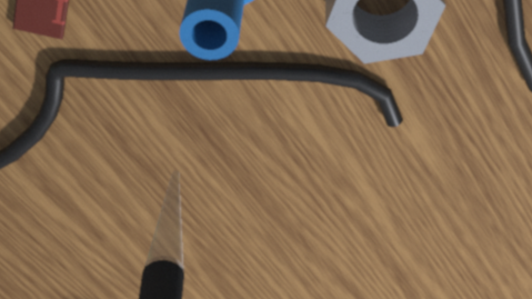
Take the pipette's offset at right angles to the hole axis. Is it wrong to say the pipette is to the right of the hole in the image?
Yes
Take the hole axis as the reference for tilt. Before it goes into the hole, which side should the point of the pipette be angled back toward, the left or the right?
It should be angled back toward the right.
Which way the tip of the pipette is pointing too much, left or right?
It points too much to the left.
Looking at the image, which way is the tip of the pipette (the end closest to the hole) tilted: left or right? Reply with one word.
left
